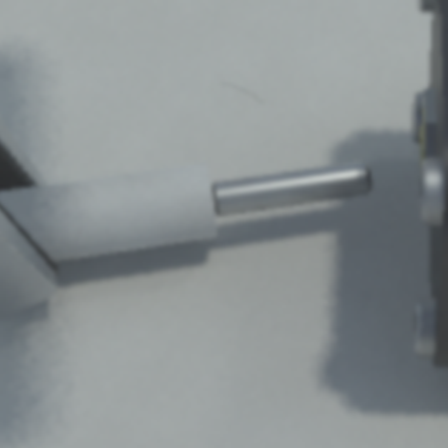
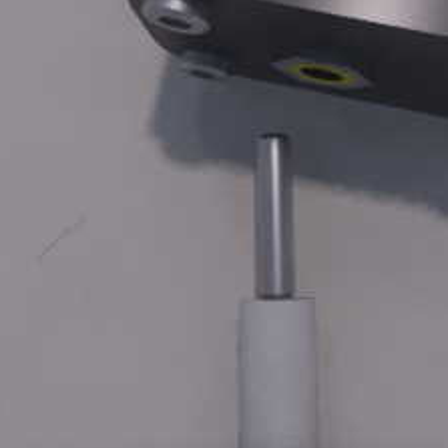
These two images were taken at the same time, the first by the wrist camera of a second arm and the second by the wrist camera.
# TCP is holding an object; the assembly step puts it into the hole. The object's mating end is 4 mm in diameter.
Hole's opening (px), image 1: [422, 139]
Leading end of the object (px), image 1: [369, 177]
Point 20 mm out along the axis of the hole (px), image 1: [234, 135]
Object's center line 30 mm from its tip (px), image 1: [101, 216]
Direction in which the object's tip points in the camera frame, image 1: [0.96, -0.15, 0.22]
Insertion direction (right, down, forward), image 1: [1.00, 0.01, 0.06]
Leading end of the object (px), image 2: [273, 135]
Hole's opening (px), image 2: [321, 74]
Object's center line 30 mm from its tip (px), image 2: [279, 417]
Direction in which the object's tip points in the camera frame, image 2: [-0.03, -0.98, 0.21]
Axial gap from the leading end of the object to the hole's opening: 6 mm
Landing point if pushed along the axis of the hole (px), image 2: [284, 87]
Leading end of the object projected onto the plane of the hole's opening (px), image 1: [419, 178]
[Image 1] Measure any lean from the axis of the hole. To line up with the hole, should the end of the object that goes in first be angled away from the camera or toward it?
toward
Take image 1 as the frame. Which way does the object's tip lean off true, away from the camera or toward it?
Away
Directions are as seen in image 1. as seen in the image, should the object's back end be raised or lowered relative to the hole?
it should be raised.
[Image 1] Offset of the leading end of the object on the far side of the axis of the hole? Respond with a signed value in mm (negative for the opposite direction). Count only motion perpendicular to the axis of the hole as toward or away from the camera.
+10
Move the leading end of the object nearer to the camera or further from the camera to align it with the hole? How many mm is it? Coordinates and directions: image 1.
Nearer, 10 mm
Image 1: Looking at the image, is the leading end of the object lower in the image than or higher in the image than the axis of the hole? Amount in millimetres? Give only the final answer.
Lower, 4 mm
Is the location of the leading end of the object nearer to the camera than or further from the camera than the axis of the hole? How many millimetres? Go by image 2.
Further, 10 mm
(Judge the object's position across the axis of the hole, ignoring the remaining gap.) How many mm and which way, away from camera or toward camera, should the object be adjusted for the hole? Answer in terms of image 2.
10 mm toward the camera.
